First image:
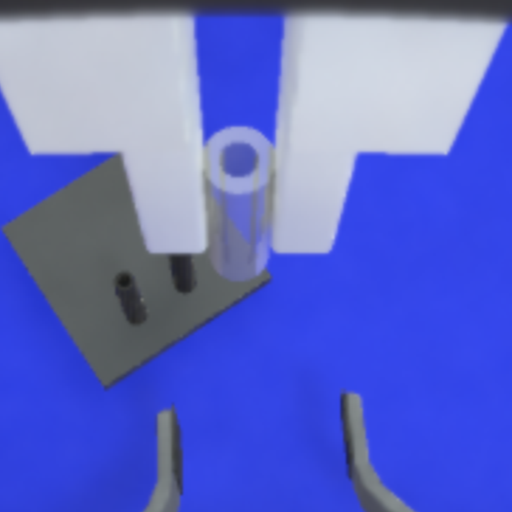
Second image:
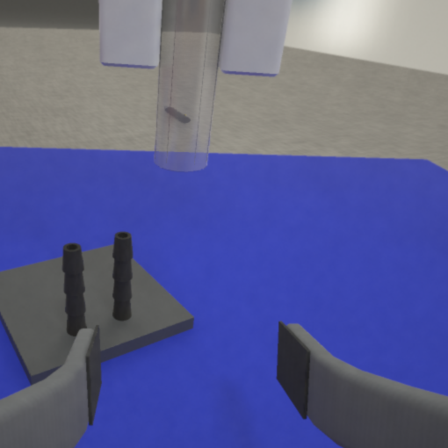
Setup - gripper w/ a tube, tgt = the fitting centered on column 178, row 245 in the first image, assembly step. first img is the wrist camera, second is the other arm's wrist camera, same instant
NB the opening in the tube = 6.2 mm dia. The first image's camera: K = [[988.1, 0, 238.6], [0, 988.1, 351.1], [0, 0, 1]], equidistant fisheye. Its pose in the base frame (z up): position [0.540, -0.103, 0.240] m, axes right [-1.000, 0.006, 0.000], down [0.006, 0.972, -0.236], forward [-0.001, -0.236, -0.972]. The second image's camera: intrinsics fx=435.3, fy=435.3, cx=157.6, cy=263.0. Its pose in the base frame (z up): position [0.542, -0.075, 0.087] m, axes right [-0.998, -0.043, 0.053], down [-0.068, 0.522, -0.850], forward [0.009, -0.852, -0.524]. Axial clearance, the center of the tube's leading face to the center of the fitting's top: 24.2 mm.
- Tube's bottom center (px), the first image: (239, 253)
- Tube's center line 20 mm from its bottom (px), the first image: (239, 216)
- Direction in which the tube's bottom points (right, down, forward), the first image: [0.00, 0.24, 0.97]
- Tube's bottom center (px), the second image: (180, 163)
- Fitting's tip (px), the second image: (123, 235)
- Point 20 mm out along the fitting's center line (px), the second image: (124, 162)
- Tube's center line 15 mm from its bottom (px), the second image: (186, 90)
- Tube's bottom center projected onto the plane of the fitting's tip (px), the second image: (172, 258)
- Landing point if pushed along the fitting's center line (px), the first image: (239, 290)
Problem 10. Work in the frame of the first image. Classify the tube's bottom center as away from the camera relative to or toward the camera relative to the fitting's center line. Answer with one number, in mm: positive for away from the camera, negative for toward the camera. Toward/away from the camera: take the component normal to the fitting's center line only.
-11.7
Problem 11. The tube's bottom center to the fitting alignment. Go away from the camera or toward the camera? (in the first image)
Away
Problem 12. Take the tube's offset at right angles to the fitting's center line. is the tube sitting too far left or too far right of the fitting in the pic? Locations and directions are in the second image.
too far right
